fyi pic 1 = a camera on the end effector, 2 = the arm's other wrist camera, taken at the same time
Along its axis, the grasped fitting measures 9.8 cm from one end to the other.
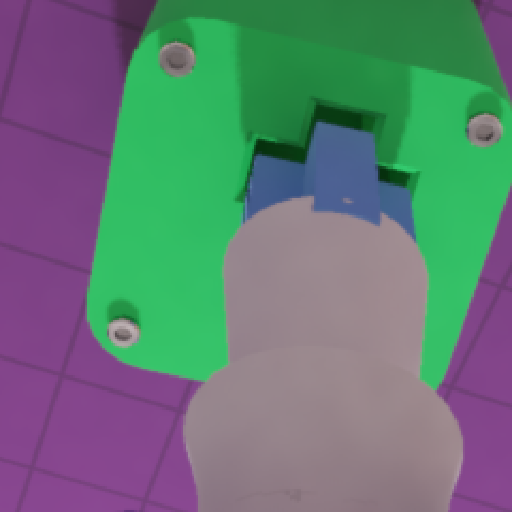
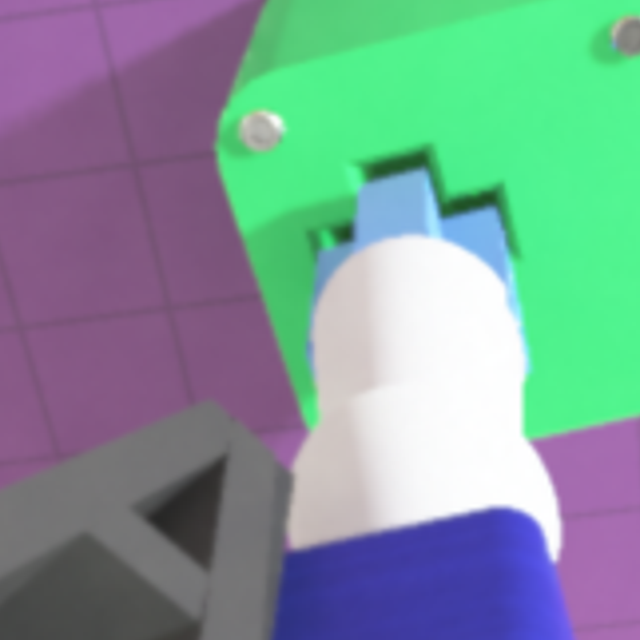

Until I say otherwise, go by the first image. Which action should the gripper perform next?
It's lined up and straight, so guide it straight in.

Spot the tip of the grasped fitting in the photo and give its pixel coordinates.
(326, 195)

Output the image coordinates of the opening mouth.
(326, 185)

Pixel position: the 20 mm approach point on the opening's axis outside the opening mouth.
(326, 261)

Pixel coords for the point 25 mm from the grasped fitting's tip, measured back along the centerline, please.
(325, 298)

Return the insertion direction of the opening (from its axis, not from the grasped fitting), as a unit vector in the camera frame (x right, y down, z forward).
[0.01, -0.46, 0.89]

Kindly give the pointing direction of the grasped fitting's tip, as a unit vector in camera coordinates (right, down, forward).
[0.01, -0.46, 0.89]

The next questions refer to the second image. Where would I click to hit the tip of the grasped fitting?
(415, 257)

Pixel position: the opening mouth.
(414, 246)

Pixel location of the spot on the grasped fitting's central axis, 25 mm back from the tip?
(418, 368)

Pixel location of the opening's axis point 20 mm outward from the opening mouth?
(416, 328)

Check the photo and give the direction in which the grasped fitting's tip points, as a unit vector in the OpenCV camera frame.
[-0.01, -0.45, 0.89]

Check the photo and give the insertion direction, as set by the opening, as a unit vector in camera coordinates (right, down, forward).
[0.00, -0.45, 0.89]

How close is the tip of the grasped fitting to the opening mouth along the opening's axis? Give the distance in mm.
3 mm

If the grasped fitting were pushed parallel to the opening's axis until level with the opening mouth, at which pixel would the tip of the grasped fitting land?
(415, 246)

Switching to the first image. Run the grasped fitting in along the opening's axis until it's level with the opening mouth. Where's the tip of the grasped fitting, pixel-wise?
(326, 185)
